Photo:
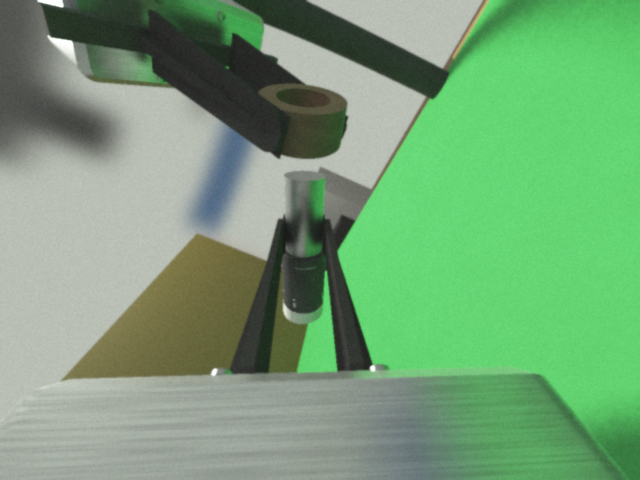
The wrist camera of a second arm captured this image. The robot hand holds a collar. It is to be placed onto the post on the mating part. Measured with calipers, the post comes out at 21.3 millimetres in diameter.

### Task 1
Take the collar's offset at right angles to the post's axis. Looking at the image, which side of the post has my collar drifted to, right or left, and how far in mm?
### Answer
Left, 2 mm
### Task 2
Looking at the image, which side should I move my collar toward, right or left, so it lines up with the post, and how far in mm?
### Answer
Right, 2 mm
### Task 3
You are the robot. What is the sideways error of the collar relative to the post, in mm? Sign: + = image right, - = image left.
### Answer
-2 mm
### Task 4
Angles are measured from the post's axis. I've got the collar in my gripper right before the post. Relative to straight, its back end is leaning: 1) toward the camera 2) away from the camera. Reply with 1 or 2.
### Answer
1
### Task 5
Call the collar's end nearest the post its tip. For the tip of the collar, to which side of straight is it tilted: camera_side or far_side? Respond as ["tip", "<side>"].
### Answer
["tip", "far_side"]
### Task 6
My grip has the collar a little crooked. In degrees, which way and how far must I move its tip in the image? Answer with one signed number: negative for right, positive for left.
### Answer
-3°
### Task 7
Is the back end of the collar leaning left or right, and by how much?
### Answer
Right, 3°
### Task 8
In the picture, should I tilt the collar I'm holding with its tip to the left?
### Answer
No
